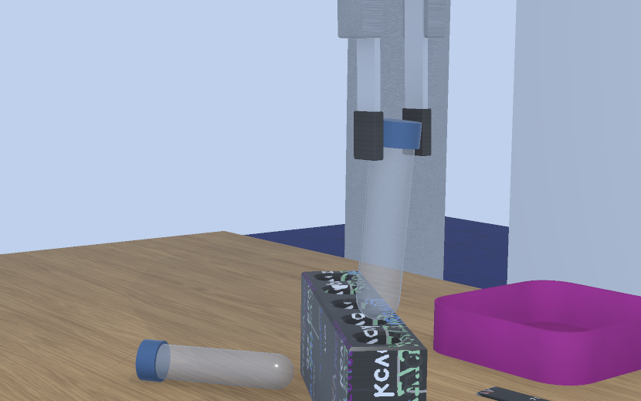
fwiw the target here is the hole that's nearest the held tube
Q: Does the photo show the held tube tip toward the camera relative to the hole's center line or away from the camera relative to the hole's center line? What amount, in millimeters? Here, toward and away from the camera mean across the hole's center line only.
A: Unclear from this view: probably between 7.0 mm toward and 3.0 mm away. A closer look or another angle would help.
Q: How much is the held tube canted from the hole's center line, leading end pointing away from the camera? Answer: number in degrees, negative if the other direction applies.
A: 0
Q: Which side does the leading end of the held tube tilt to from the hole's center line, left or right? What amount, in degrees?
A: Left, 4°
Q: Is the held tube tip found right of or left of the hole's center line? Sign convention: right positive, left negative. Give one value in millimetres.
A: -1.8
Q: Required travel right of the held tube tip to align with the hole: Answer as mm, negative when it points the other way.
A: 1.8
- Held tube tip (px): (376, 319)
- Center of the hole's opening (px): (378, 337)
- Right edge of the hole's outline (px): (402, 338)
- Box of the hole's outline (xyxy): [354, 331, 402, 343]
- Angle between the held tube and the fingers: 6°
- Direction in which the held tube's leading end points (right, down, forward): [-0.09, 0.99, 0.12]
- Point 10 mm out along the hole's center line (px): (379, 319)
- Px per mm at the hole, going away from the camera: 0.4
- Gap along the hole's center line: 11.5 mm
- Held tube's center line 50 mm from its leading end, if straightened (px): (377, 229)
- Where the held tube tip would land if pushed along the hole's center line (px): (375, 339)
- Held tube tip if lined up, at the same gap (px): (379, 317)
